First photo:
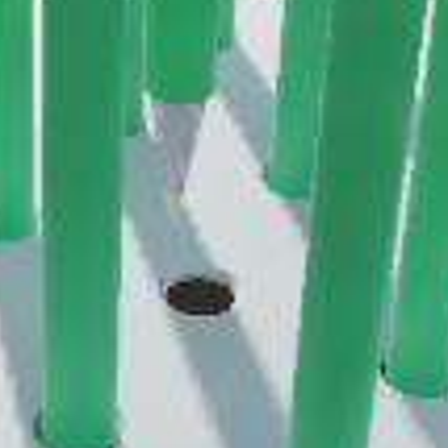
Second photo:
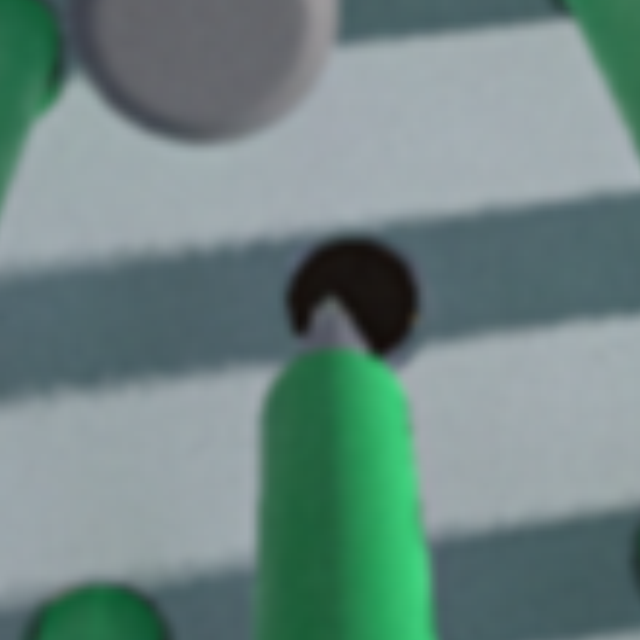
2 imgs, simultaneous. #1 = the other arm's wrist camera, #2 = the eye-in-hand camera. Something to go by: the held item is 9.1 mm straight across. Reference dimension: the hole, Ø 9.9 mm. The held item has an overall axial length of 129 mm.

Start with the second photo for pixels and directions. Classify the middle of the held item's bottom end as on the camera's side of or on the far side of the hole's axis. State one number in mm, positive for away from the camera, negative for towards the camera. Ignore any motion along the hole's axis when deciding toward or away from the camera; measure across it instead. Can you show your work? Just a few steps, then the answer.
The second photo: leading end at (330, 304), hole at (353, 307)
The first photo: leading end at (172, 222), hole at (200, 289)
Let g be the gap along the axis, d the offset away from the second photo's camera, and s the offset to the right in the second photo
s ≈ -1.6 mm
In the second photo it looks -0.3 mm out along the axis: 0.32 g + 0.95 d + 0.01 s = -0.3
In the first photo it looks 8.7 mm out along the axis: 0.79 g + 0.14 d + 0.6 s = 8.7
Solving: g = 13.1 mm, d = -4.7 mm
Final answer: -4.7
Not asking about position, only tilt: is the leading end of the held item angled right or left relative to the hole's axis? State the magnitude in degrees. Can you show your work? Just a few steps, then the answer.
Leading end at (330, 304)
30 mm back along its center line: (337, 478)
If it were straight, that would be at (337, 478)
The difference has a component of 0.0 px left
At about 17.49 px/mm, that's 0.0 / 17.49 = 0.0 mm
Its rear end leans asin(0.0 / 30) = 0° that way
Final answer: 0 deg
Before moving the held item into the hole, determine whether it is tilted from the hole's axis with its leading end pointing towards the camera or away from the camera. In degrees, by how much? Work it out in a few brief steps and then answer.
Leading end at (330, 304)
30 mm back along its center line: (337, 478)
If it were straight, that would be at (337, 478)
The difference has a component of 0.0 px away from the camera
At about 17.08 px/mm, that's 0.0 / 17.08 = 0.0 mm
Its rear end leans asin(0.0 / 30) = 0° that way
Final answer: 0 deg
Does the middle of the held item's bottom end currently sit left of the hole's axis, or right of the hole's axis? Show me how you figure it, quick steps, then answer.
Leading end at (330, 304), hole at (353, 307)
Gap along the axis ≈ 13.0 mm
Pushed straight in, it lands at (327, 245)
Its miss has a component of 21.8 px left
Scale that way ≈ 13.65 px/mm
Offset = 21.8 / 13.65 = 1.6 mm
Final answer: Left
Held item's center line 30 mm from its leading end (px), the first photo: (182, 26)
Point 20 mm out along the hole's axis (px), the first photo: (207, 170)
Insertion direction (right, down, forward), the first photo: [-0.04, 0.85, 0.53]
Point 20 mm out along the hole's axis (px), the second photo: (359, 408)
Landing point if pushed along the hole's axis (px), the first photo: (169, 299)
